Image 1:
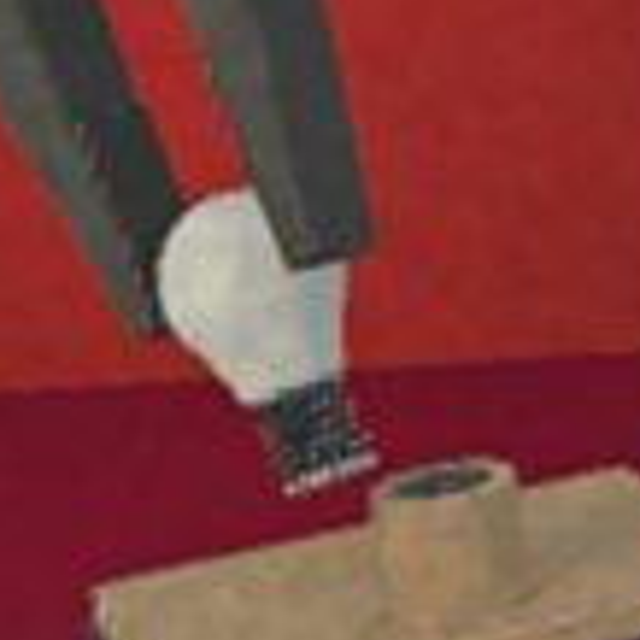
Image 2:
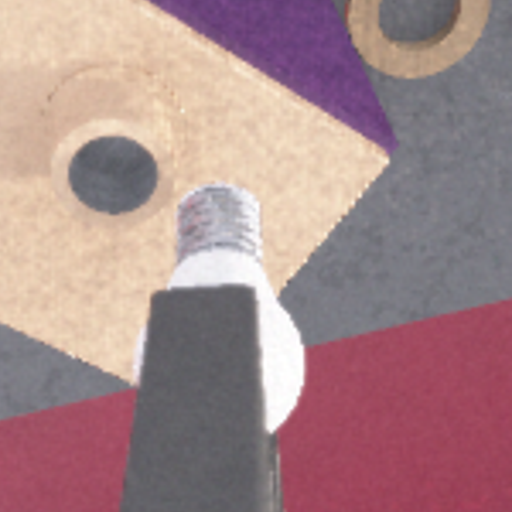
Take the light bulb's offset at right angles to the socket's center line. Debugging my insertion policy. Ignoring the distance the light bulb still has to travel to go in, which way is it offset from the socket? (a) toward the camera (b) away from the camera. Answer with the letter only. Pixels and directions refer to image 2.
b

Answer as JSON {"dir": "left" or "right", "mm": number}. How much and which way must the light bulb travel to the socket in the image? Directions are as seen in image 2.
{"dir": "left", "mm": 14}

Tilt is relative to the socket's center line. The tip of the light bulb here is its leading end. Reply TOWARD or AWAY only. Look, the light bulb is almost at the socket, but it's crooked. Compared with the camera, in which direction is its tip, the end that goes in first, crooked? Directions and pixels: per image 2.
TOWARD

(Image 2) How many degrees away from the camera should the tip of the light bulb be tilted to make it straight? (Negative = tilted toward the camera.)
19.9°

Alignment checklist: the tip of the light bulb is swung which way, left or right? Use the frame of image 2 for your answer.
right
